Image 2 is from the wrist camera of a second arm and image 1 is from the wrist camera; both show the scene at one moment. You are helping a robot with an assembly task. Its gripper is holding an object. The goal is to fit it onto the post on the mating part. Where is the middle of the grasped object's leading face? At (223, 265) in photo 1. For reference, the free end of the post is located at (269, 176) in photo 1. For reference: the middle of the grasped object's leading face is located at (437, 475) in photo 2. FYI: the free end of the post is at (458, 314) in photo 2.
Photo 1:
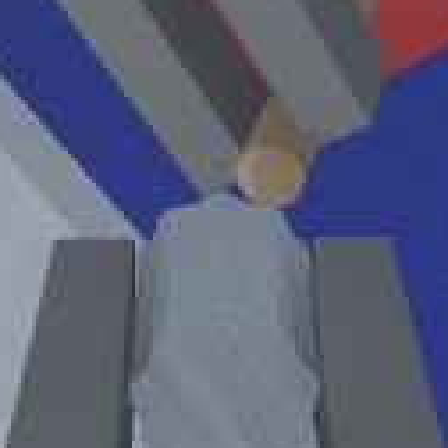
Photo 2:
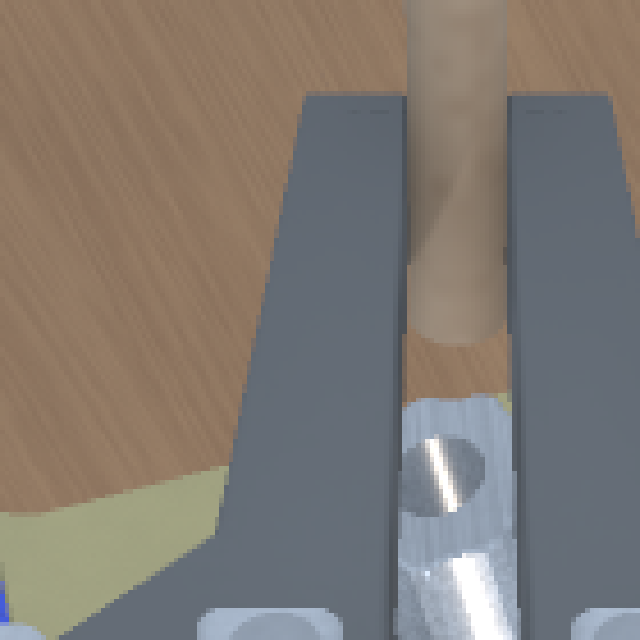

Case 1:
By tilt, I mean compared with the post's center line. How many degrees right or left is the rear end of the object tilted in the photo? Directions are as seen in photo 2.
13° right.

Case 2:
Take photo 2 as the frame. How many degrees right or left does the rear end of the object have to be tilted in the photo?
13° left.

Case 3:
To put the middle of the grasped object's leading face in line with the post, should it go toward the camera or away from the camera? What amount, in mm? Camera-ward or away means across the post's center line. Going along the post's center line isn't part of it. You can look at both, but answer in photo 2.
toward, 0.5 mm

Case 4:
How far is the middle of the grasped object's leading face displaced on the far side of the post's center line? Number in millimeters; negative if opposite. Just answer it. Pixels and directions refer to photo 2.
0.5

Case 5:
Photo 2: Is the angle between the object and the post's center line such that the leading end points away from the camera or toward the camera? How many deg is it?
toward, 8°

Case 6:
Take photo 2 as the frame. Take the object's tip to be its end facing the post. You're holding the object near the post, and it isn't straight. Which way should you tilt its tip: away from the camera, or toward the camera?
away
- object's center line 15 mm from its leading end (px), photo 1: (224, 370)
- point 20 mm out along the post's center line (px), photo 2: (459, 550)
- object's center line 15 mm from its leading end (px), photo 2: (483, 619)
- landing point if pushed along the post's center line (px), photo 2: (435, 311)
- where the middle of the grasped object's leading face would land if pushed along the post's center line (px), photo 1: (259, 185)

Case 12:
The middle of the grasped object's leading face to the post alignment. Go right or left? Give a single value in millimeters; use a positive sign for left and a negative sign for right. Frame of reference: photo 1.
-0.6

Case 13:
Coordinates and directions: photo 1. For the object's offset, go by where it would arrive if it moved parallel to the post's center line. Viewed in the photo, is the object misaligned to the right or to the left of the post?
Left

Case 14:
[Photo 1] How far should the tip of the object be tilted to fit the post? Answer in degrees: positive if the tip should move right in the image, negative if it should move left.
+14°

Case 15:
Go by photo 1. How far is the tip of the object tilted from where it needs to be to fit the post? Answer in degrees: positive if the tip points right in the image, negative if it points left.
-14°
